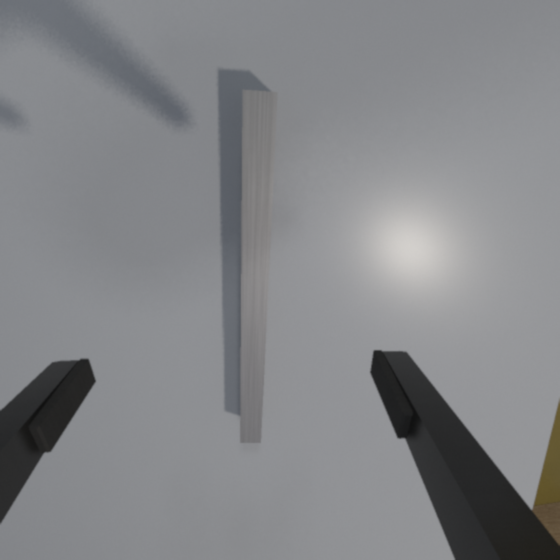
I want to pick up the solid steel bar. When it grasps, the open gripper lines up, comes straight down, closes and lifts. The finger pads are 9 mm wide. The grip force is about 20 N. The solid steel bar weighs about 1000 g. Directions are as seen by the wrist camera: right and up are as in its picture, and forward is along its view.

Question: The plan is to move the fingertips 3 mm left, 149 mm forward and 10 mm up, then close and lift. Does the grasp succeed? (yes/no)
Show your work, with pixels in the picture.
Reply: Open fingertips: (203, 301) and (311, 299)
Their height above the table: 10 mm
Way in: clear.
The fingers overlap it by 18 mm from their tips.
Width at the pads: 18 mm
Once gripped, the pads press on it head-on.
Weight: about 1000 g
Center of mass: (254, 301), 1 mm horizontally from the middle of where it's gripped
The pads can hold that.
Answer: yes

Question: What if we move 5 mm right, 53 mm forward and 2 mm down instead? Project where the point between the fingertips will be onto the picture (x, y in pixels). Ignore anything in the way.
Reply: (262, 339)

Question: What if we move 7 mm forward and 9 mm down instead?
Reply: (237, 388)

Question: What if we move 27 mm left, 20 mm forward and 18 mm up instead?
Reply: (164, 300)
